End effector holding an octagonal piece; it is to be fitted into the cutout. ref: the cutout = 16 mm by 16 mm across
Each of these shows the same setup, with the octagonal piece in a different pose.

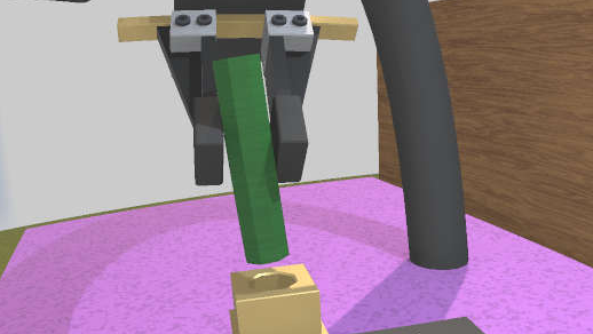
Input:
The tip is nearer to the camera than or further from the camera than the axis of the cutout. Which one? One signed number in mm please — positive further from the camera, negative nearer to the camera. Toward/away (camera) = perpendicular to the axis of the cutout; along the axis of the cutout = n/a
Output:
-4
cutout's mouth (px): [272, 280]
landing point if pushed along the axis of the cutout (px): [269, 285]

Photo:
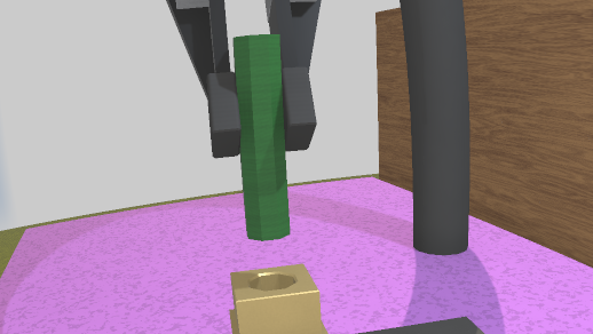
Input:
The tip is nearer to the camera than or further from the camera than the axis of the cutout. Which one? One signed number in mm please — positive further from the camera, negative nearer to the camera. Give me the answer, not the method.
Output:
0
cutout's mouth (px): [272, 280]
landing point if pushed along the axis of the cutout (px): [272, 280]

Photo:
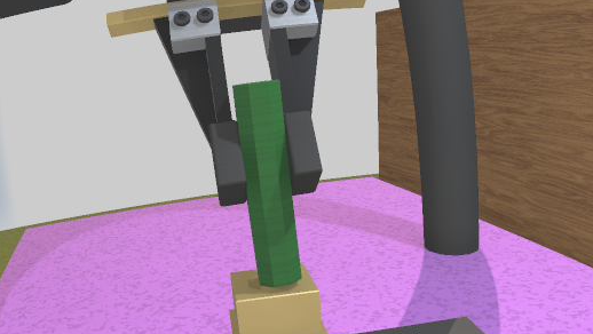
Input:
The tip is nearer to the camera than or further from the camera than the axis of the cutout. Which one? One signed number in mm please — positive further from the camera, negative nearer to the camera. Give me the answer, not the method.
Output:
-4
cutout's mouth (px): [272, 280]
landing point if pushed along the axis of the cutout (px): [280, 284]

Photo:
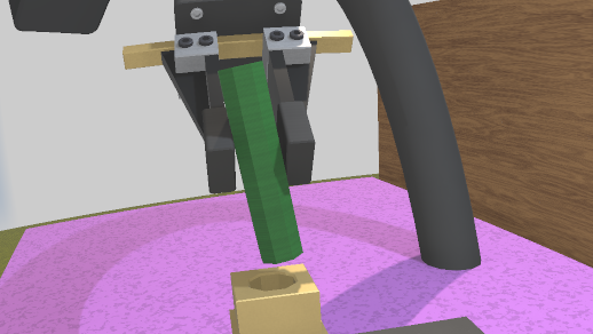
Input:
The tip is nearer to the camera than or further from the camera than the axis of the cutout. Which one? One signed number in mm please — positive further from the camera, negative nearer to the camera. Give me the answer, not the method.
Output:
2
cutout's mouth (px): [272, 280]
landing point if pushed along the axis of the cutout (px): [283, 278]

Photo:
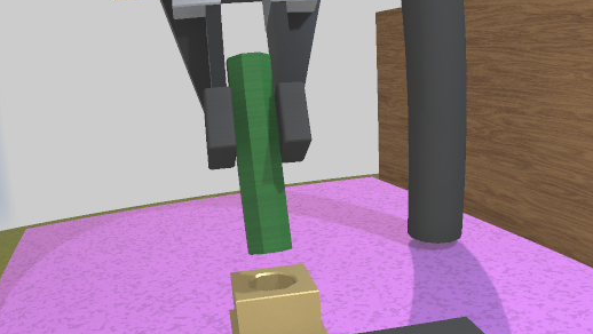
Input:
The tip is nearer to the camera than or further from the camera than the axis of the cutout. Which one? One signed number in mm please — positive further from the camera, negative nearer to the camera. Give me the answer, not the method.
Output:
-4
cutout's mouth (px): [272, 280]
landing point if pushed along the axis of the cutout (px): [272, 284]
